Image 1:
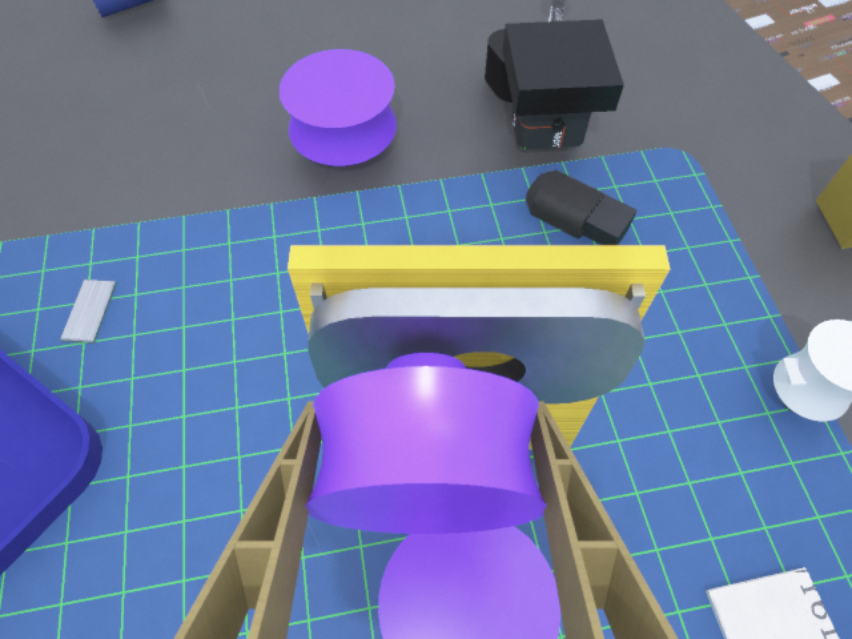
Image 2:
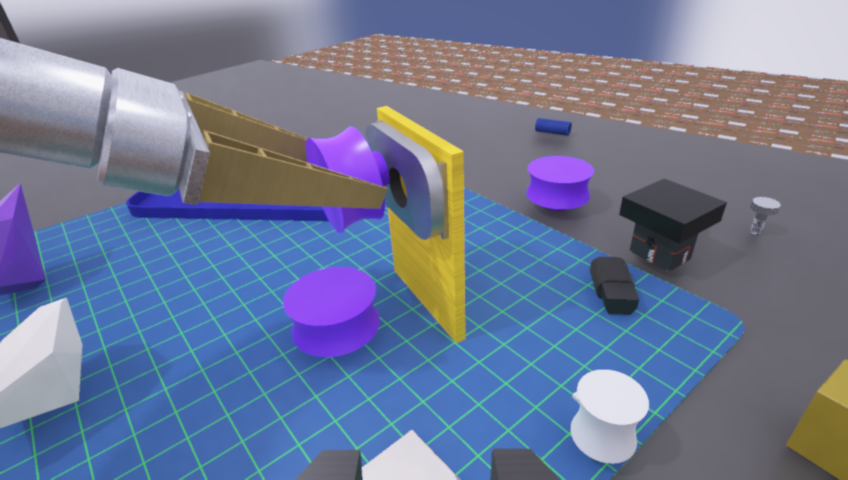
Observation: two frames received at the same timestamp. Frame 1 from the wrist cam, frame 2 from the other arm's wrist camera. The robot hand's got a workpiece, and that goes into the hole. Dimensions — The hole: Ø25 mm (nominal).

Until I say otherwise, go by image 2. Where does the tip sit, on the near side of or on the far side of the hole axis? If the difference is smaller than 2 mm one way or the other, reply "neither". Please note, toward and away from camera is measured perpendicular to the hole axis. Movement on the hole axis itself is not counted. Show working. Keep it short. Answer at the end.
Image 2: tip at (381, 168), hole at (397, 187)
Image 1: tip at (426, 369), hole at (480, 372)
Let g be the gap along the axis, d the offset away from image 2's camera, and s the offset downward in image 2
s ≈ -13.5 mm
In image 2 it looks 5.9 mm out along the axis: 0.93 g + 0.35 d + 0.01 s = 5.9
In image 1 it looks -14.3 mm across the axis (right is positive): -0.93 d + 0.37 s = -14.3
Solving: g = 2.7 mm, d = 10.0 mm
Answer: Far side
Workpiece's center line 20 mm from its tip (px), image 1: (426, 442)
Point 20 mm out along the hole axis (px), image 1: (483, 441)
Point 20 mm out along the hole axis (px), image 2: (366, 196)
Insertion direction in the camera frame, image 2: [0.88, -0.30, 0.37]
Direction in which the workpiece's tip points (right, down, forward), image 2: [0.87, -0.34, 0.35]
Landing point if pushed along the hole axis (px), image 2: (385, 167)
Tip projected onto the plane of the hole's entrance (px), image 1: (426, 360)
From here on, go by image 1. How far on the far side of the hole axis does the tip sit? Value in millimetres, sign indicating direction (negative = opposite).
-8.2
